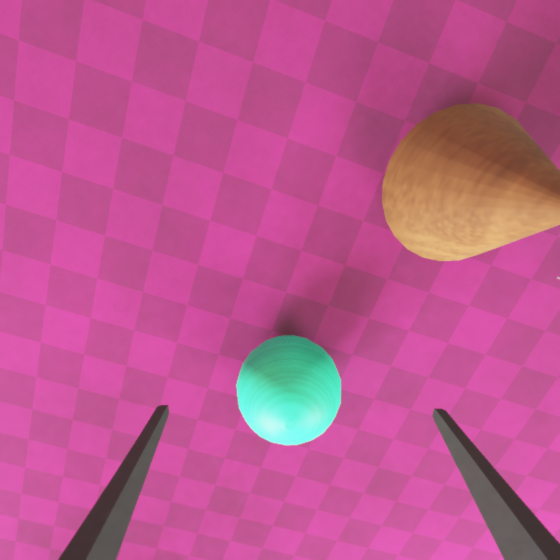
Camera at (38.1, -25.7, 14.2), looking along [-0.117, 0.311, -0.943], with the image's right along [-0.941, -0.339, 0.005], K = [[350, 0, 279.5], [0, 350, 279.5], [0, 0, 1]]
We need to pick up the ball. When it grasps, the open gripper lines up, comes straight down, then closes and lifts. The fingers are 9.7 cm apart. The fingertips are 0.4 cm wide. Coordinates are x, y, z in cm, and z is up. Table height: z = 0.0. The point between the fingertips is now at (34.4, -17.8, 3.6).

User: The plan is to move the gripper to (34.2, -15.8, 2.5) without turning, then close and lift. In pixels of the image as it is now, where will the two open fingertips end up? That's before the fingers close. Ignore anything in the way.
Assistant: (169, 428) and (403, 431)

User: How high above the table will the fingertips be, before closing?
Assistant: 2.5 cm

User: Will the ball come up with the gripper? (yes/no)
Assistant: no

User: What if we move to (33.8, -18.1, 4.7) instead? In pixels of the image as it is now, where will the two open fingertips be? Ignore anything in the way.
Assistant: (177, 426) and (463, 430)

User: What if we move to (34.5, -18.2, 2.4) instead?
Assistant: (178, 377) and (423, 380)
